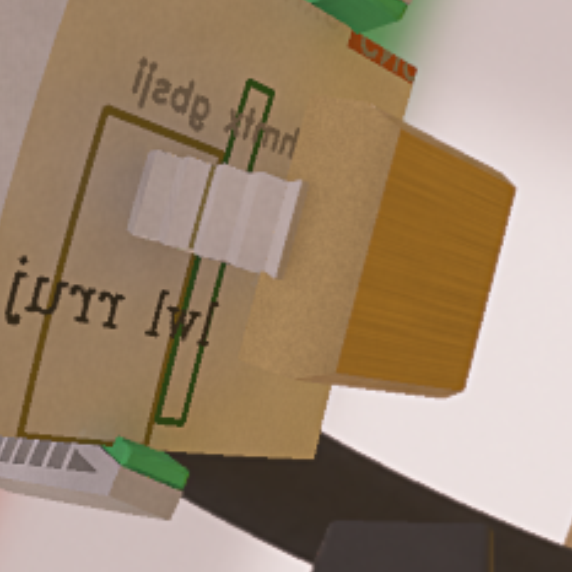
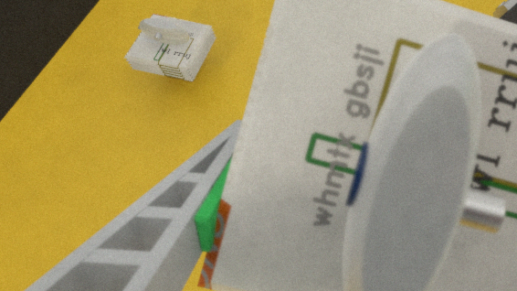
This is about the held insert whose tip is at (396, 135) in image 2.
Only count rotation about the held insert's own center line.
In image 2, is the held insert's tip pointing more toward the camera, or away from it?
away
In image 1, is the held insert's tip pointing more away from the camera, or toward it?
toward
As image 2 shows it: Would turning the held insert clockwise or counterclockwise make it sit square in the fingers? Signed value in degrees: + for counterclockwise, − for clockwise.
12
